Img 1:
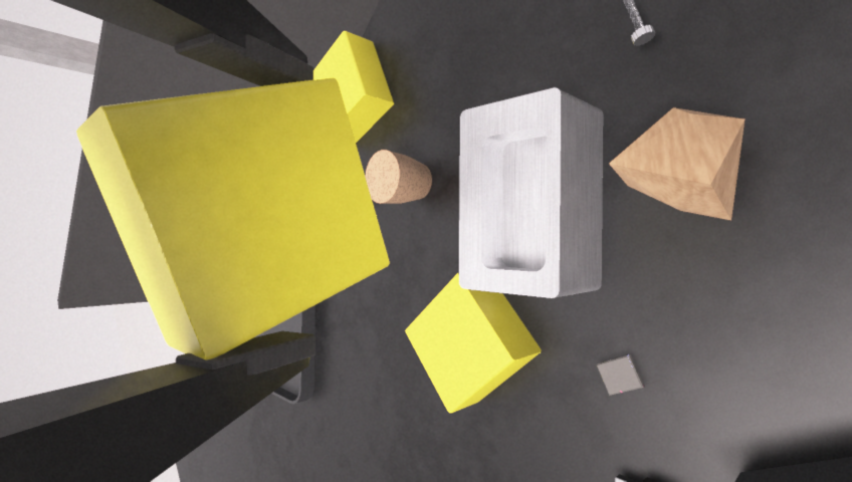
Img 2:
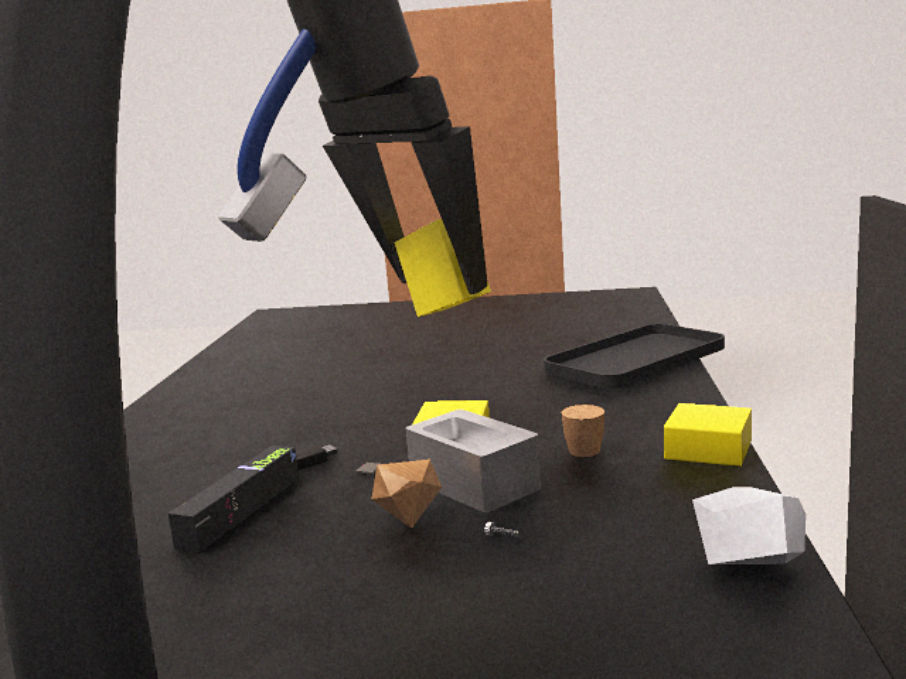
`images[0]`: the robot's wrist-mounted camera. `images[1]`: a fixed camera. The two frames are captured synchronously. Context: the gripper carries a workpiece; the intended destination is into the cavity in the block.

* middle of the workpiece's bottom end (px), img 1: [337, 180]
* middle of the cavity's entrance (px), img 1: [511, 201]
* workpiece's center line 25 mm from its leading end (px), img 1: [266, 203]
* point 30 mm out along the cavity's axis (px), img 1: [471, 196]
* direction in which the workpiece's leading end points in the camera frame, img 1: [0.65, -0.34, 0.68]
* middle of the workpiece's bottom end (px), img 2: [453, 304]
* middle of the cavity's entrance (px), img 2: [464, 431]
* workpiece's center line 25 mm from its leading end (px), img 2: [443, 271]
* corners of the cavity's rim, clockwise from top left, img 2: [419, 428], [455, 416], [510, 434], [474, 448]
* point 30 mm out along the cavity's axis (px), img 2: [461, 393]
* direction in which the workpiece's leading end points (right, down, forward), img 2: [0.30, 0.95, 0.00]
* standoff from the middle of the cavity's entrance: 97.8 mm
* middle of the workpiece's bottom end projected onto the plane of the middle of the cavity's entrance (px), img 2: [463, 431]
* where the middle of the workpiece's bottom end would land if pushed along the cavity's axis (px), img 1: [512, 200]
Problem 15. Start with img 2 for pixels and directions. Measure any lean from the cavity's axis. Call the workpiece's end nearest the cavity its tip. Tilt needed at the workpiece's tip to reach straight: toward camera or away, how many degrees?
Away, 15°
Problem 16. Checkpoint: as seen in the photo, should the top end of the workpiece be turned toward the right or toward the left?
right
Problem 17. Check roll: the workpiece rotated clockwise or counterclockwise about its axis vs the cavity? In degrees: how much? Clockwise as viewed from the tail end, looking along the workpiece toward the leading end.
1 degree counterclockwise
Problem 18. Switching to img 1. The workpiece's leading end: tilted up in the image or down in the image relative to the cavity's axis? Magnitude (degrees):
20 degrees up
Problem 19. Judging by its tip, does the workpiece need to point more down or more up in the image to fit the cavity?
down
